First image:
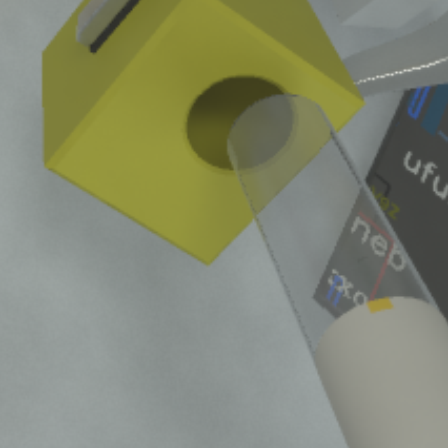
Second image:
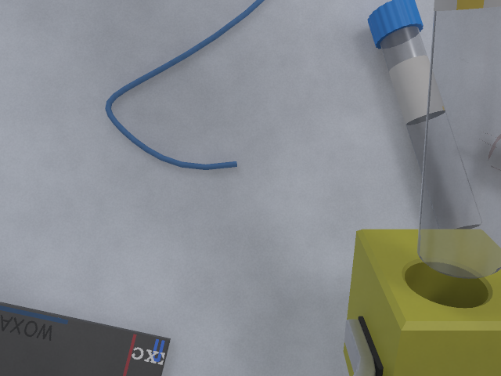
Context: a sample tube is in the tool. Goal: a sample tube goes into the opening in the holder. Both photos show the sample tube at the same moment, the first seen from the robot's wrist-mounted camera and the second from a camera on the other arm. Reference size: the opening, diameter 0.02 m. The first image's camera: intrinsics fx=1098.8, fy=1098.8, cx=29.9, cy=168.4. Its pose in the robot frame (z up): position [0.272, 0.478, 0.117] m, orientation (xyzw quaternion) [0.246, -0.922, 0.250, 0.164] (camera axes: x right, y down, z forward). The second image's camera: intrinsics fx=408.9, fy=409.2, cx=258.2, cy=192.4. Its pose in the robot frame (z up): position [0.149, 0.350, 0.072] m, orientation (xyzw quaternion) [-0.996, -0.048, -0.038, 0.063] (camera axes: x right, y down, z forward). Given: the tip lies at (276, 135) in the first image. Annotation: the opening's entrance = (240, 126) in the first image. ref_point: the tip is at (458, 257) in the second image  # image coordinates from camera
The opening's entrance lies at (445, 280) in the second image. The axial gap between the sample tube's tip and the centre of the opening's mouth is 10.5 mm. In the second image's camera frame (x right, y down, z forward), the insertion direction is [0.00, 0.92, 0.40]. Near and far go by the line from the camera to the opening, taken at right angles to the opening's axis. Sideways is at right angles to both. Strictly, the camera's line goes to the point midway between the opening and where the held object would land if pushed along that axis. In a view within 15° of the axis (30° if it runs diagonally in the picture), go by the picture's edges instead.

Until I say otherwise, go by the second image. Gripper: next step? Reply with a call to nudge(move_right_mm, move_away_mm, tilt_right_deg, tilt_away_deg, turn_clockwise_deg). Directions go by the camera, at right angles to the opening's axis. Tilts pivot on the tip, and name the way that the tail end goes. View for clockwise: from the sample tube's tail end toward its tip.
nudge(-1.6, 5.6, 5, 3, 0)
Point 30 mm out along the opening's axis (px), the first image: (270, 215)
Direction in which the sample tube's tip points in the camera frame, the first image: [-0.08, -0.56, 0.83]
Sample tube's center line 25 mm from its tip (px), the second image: (470, 157)
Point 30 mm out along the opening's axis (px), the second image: (469, 171)
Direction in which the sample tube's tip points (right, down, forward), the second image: [0.09, 0.91, 0.40]
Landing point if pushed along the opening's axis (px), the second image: (449, 294)
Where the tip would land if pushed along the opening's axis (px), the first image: (266, 108)
